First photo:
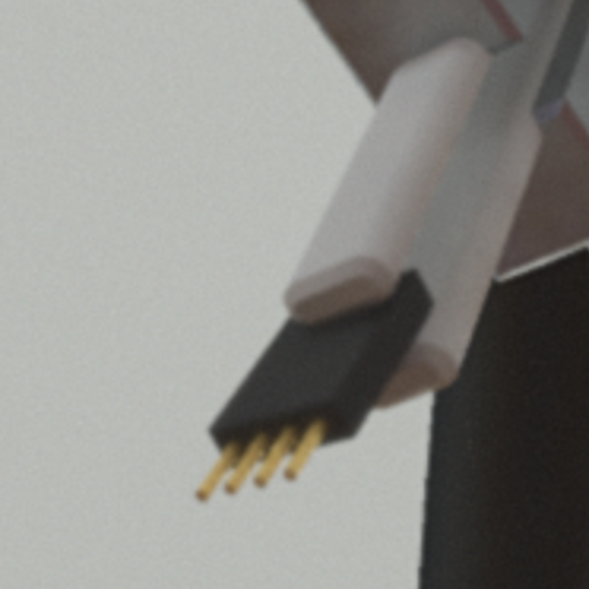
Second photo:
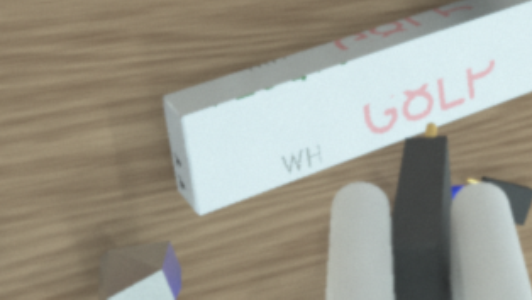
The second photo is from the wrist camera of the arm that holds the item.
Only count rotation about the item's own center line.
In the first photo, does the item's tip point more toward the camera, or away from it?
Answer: toward
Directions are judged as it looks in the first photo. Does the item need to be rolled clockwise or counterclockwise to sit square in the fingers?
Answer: counterclockwise
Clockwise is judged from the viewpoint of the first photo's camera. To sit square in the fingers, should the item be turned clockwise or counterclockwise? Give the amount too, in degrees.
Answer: counterclockwise, 5 degrees
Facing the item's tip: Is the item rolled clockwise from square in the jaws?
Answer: yes
